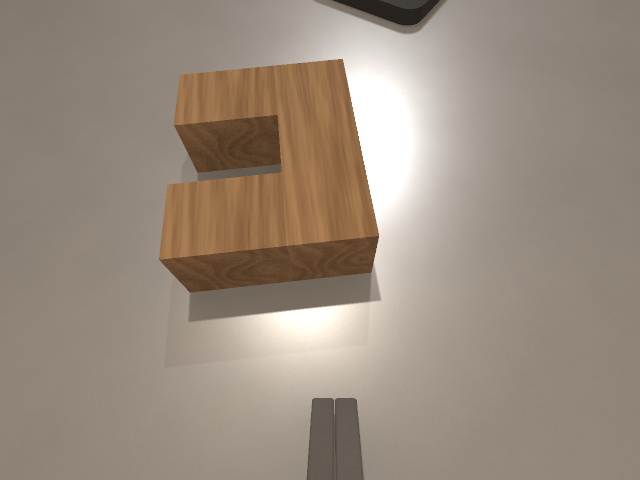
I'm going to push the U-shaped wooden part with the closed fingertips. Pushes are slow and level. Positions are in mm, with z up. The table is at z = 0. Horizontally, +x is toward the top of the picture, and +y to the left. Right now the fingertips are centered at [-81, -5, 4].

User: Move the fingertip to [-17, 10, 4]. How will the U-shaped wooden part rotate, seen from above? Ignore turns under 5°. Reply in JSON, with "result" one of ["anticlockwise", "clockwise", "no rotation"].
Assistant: {"result": "no rotation"}

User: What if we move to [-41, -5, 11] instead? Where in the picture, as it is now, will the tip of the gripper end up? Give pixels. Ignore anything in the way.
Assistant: [332, 272]

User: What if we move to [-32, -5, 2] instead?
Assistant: [331, 259]
